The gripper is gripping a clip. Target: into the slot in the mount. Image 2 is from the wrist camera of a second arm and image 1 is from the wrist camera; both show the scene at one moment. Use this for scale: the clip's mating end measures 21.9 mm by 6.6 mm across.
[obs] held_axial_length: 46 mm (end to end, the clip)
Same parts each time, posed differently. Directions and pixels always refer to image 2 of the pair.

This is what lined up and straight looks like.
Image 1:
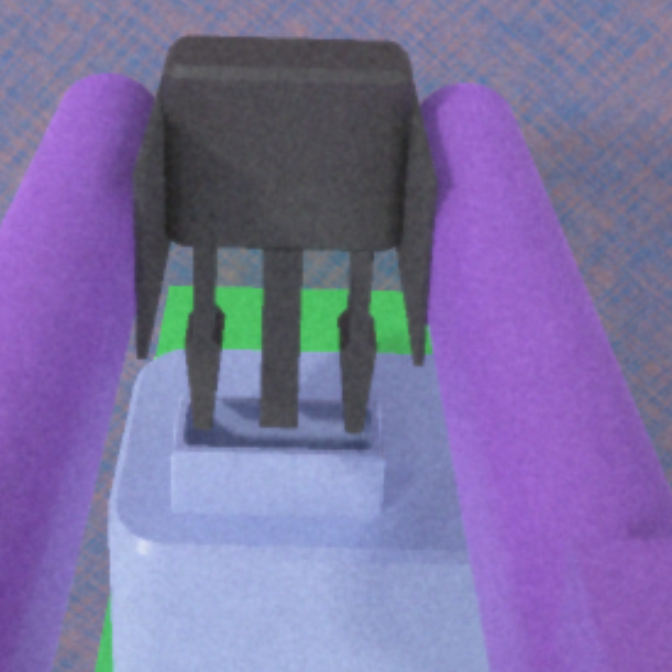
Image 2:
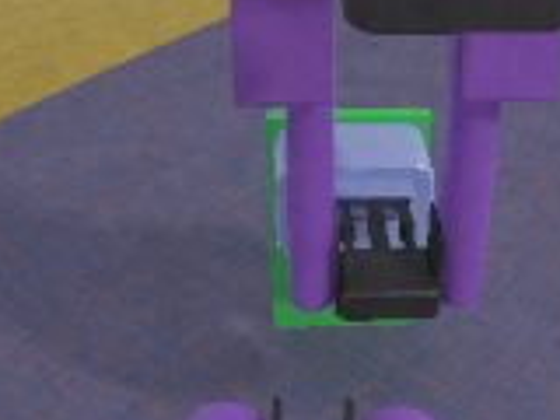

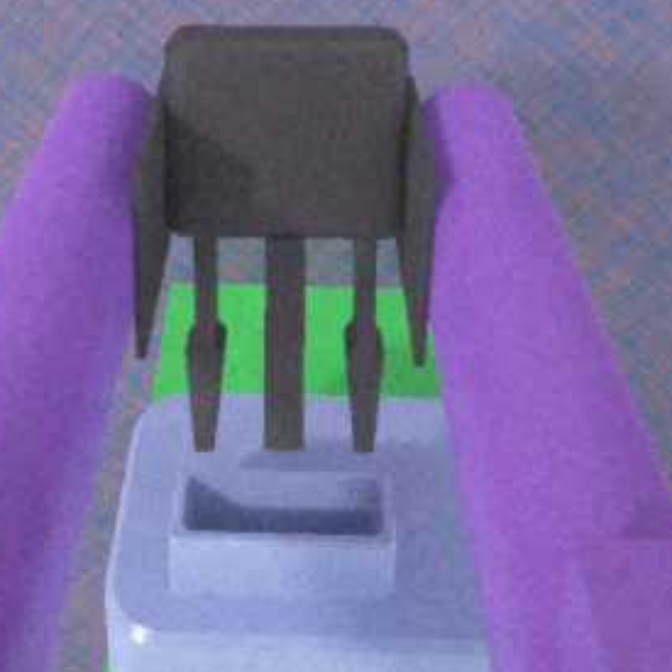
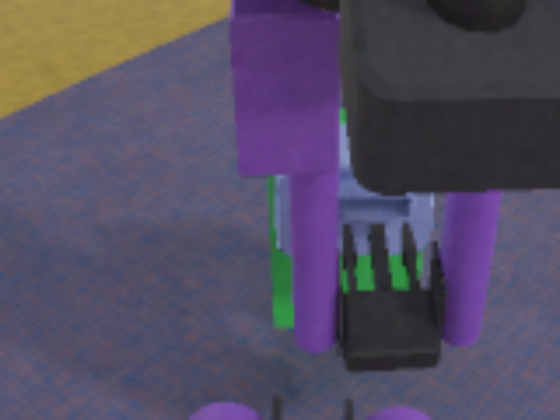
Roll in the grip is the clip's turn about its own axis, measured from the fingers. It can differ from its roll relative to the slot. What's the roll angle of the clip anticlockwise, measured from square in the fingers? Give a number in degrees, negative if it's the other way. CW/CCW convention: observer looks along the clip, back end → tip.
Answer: 0

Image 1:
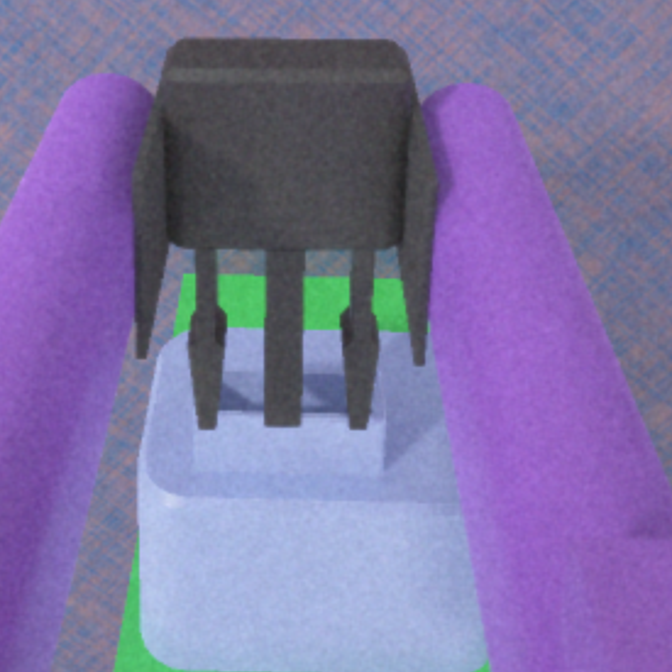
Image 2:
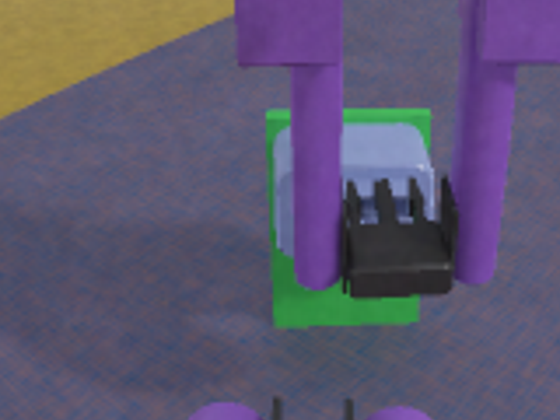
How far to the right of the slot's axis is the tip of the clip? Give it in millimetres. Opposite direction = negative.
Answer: 3.2
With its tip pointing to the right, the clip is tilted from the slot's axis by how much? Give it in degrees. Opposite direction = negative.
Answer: -1
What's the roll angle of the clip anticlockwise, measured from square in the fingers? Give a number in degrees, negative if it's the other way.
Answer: 1
